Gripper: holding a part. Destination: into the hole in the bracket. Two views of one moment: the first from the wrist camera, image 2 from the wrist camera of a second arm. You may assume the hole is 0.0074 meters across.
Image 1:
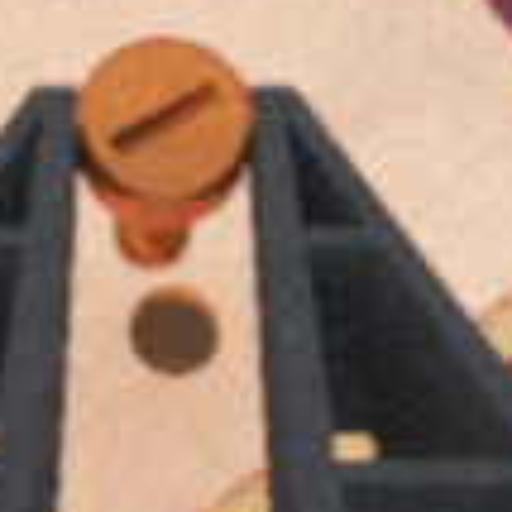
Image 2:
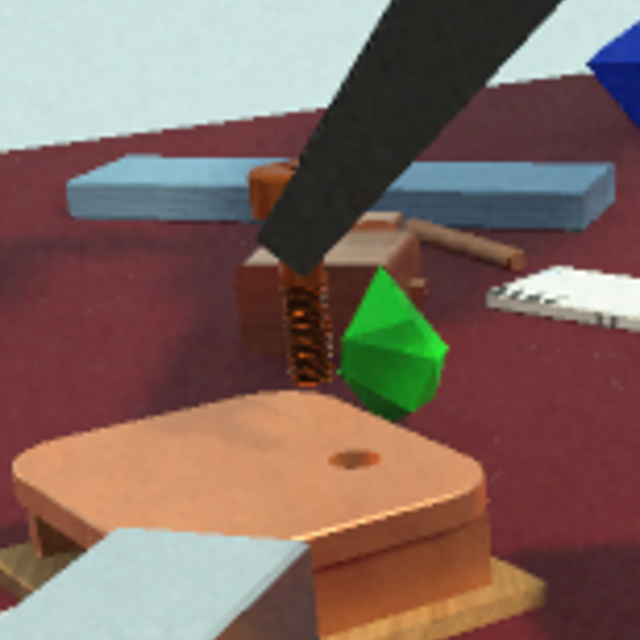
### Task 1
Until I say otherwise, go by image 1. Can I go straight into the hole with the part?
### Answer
No. Move the part 2.0 mm right and 4.5 mm down in the image. Then guide it straight in.
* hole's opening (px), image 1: (175, 330)
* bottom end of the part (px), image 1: (151, 233)
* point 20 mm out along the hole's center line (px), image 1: (180, 266)
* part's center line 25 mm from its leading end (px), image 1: (164, 128)
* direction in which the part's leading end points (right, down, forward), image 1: [-0.04, 0.32, 0.95]
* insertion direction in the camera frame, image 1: [-0.01, 0.31, 0.95]
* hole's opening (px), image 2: (354, 459)
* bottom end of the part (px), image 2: (312, 380)
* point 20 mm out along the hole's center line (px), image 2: (342, 313)
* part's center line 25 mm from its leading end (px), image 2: (294, 185)
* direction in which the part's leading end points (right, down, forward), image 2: [0.04, 0.90, 0.44]
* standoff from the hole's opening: 11.8 mm
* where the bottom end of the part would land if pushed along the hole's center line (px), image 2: (320, 465)
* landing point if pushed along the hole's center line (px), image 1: (149, 273)
